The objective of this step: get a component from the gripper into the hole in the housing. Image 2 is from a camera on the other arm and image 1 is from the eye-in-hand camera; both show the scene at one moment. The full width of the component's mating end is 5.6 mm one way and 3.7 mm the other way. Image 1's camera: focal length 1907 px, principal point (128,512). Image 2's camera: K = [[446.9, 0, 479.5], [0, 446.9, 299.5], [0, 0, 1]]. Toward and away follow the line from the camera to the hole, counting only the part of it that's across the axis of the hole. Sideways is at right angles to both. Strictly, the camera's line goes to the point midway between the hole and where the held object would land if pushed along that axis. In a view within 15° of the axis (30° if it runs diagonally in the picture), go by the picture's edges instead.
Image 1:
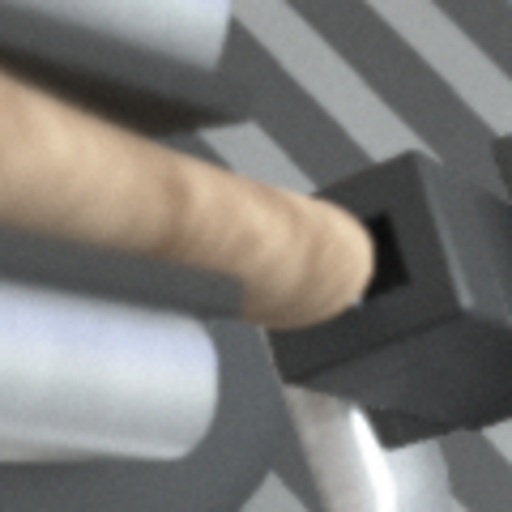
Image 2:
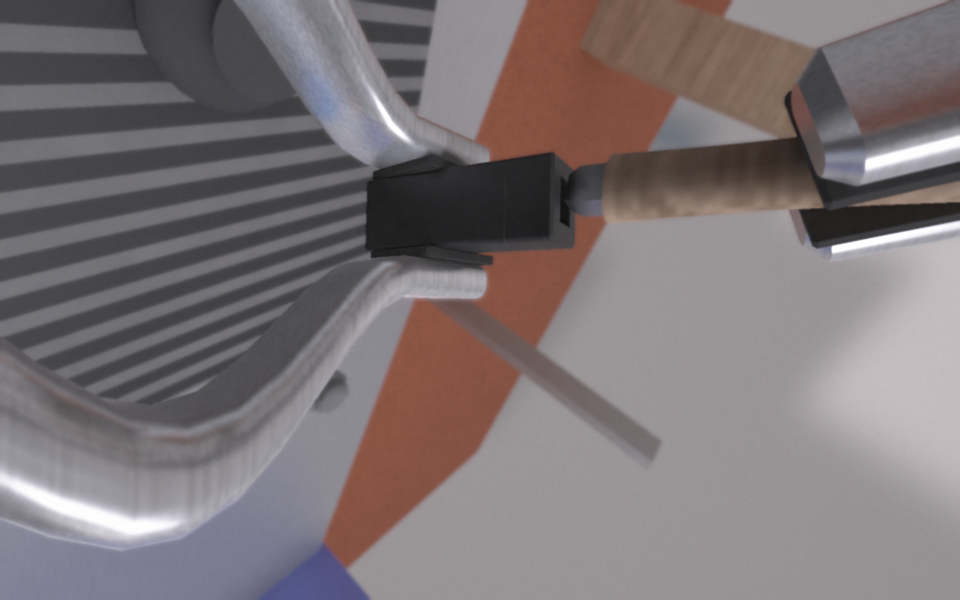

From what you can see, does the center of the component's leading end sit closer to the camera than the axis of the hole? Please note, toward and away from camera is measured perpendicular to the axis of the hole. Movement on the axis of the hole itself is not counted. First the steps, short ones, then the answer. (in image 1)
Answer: Image 1: tip at (321,275), hole at (347,267)
Image 2: tip at (569,192), hole at (565,202)
Let g be the gap along the axis, d the offset away from image 1's camera, and s the offset downward in image 1
s ≈ 0.9 mm
In image 1 it looks 1.2 mm out along the axis: 0.41 g + 0.91 d - 0.01 s = 1.2
In image 2 it looks 0.6 mm out along the axis: 0.95 g + 0.26 d - 0.18 s = 0.6
Solving: g = 0.5 mm, d = 1.1 mm
=> no
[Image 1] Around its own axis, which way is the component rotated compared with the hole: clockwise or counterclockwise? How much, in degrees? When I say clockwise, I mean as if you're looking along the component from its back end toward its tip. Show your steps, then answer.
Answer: Across its tip, its midline runs from (321,299) to (322,251)
Matched to the hole, that would run from (329,297) to (314,252)
So it's rolled about 20° clockwise
=> clockwise, 20°
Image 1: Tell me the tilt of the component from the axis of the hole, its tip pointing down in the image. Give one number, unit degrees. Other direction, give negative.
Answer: -1
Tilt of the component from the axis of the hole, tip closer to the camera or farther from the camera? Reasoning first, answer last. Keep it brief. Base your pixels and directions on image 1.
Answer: If it were straight, the component would be seen about 25° from end-on
It's seen about 21° from end-on
Its back end leans 25 - 21 = 4° closer to the camera, so its tip points farther from the camera
=> farther
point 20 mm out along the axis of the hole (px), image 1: (180,199)
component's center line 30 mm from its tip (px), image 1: (70,193)
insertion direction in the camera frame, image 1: [0.48, 0.04, 0.87]
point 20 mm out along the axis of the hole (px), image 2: (732,186)
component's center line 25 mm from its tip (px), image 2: (791,173)
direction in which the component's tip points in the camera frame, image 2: [-0.84, -0.05, 0.55]
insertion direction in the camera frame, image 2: [-0.87, -0.01, 0.49]
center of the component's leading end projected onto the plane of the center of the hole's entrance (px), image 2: (565,192)
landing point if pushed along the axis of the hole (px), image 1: (325,276)
